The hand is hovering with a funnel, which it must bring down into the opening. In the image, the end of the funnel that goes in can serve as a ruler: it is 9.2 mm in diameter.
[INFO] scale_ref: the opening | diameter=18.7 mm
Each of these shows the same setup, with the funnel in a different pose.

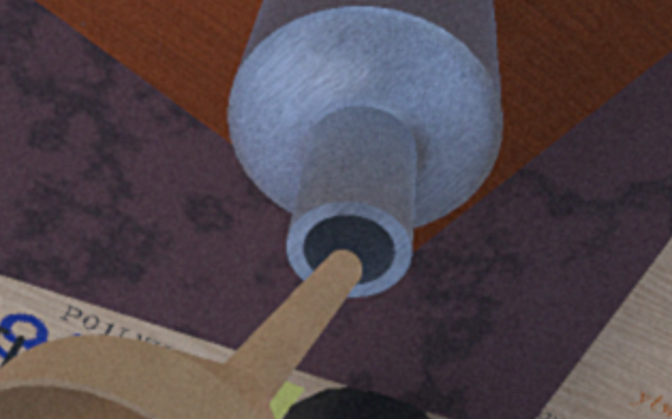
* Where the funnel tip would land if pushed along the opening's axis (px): (348,237)
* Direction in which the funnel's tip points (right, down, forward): [0.24, -0.17, 0.96]

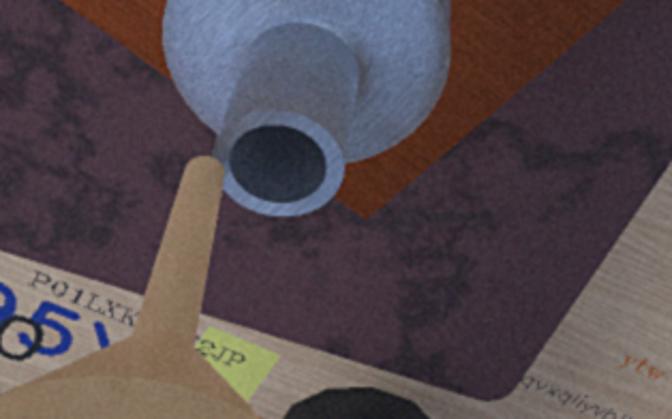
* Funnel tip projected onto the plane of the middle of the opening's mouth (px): (208,162)
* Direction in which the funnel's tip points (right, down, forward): [-0.08, -0.42, 0.90]

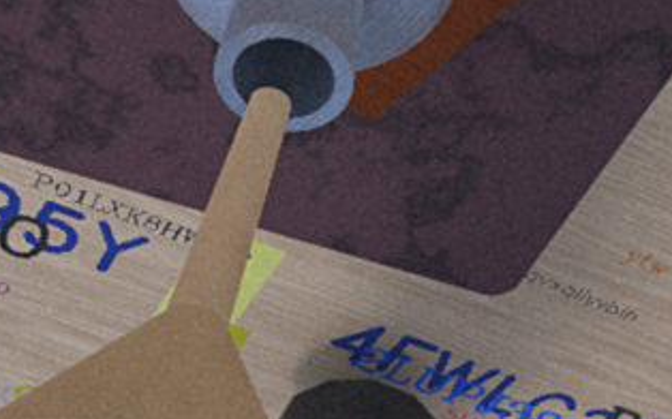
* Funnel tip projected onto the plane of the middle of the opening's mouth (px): (274,89)
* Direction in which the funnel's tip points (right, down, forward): [0.09, -0.61, 0.79]
